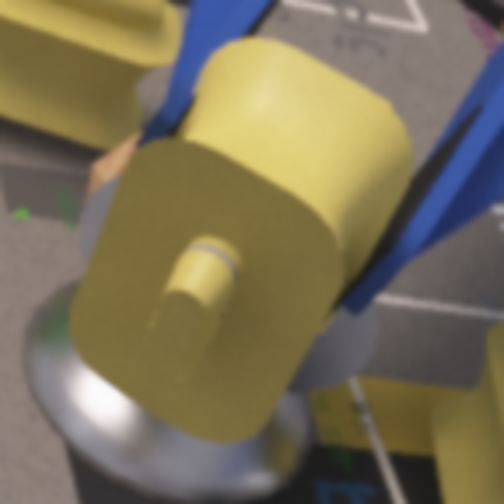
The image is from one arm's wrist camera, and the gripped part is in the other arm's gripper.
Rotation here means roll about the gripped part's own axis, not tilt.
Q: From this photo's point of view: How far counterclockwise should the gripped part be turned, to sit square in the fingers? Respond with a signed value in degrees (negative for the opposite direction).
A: -10.6
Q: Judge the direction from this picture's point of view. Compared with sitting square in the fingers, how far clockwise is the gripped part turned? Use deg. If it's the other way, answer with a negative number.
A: -10.6
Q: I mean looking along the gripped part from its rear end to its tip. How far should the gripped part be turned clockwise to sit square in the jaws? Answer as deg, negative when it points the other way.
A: -10.6
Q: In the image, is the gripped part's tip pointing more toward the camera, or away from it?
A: Toward
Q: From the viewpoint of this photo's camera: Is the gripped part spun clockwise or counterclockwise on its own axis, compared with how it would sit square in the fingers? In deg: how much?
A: Counterclockwise, 10.6°
